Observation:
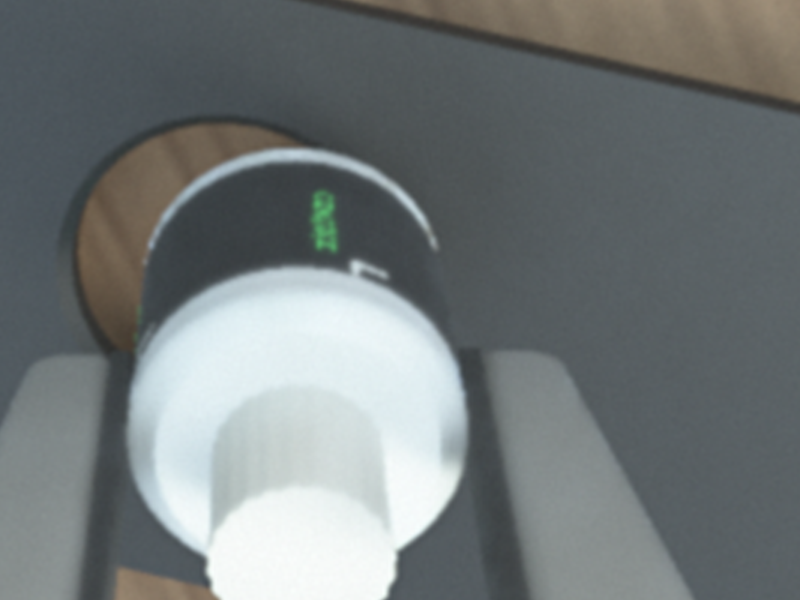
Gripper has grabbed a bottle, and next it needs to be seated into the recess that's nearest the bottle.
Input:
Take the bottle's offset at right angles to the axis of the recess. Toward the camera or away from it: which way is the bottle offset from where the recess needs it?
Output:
Toward
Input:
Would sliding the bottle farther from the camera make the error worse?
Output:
No
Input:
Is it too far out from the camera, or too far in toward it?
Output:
Too far in toward the camera, 4.1 mm.
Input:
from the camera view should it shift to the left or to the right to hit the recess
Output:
to the left
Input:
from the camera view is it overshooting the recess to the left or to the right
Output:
to the right
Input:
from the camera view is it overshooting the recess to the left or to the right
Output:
to the right
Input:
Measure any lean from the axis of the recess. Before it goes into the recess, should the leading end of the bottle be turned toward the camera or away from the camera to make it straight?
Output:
away
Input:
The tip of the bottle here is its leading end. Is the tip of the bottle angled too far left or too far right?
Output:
Too far left
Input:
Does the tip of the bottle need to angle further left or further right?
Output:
Further right
